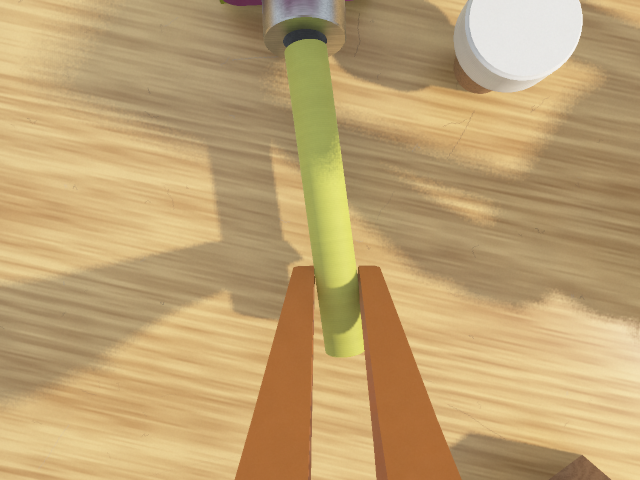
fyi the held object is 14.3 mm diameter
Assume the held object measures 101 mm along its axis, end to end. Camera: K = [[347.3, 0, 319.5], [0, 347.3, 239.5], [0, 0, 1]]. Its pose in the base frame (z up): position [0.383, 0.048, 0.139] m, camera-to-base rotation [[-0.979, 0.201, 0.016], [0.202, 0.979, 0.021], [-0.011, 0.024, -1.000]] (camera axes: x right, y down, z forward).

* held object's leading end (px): [305, 51]
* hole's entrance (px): [305, 41]
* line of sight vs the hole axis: 62°
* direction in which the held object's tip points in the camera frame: [-0.13, -0.99, -0.03]
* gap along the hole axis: 2.4 mm
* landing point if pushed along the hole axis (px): [305, 43]
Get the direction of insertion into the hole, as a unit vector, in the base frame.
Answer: [-0.16, -0.99, 0.00]
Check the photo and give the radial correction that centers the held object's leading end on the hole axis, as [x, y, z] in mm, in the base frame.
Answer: [0.1, 0.0, 1.1]
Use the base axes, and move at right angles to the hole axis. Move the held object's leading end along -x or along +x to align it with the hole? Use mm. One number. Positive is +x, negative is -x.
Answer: 0.1
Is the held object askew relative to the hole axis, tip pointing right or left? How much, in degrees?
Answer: left, 5°
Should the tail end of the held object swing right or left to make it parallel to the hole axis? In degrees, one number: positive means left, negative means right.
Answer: 5
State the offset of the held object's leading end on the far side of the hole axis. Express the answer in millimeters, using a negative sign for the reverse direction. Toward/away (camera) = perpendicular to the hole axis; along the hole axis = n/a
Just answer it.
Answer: 1.1
